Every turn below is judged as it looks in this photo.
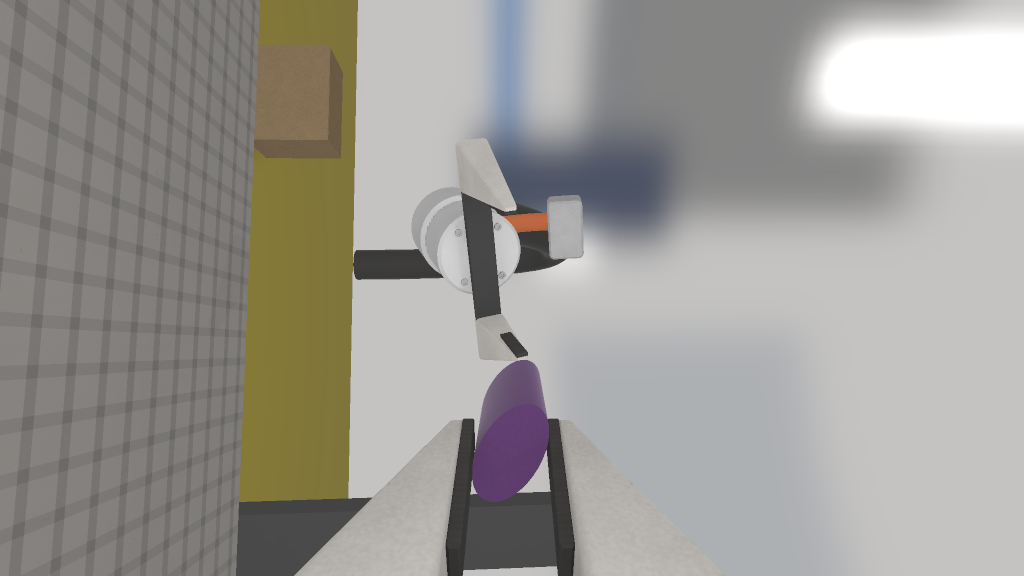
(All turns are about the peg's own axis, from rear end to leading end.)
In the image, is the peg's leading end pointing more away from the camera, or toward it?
Away
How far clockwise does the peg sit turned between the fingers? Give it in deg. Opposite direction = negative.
+28
